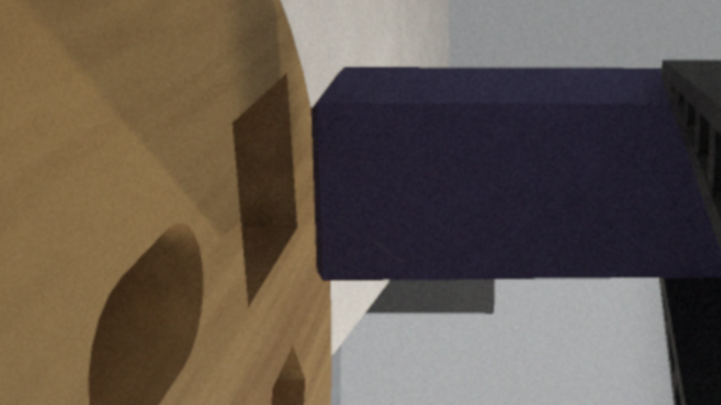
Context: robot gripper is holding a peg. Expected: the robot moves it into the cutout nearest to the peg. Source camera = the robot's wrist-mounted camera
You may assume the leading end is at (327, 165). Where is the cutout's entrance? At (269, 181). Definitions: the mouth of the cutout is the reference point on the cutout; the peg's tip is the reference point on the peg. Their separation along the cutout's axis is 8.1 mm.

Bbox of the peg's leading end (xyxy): [310, 74, 340, 271]
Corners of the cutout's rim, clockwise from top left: (232, 122), (287, 72), (297, 227), (248, 308)
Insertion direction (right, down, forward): [-1.00, 0.00, 0.01]
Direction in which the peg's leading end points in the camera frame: [-1.00, 0.00, -0.06]
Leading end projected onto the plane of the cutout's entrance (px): (281, 165)

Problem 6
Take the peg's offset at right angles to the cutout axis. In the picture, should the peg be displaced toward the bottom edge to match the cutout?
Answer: Yes

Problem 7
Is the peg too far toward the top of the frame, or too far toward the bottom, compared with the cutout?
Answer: Too far toward the top

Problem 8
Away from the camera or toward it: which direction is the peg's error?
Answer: Away from the camera.

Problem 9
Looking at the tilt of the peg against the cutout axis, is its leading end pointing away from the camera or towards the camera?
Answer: Towards

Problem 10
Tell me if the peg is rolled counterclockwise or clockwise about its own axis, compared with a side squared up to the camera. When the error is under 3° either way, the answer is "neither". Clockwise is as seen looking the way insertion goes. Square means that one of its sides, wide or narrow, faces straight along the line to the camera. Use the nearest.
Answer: Counterclockwise

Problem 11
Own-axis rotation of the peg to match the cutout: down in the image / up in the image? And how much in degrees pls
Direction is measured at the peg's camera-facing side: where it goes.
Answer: Down, 3°
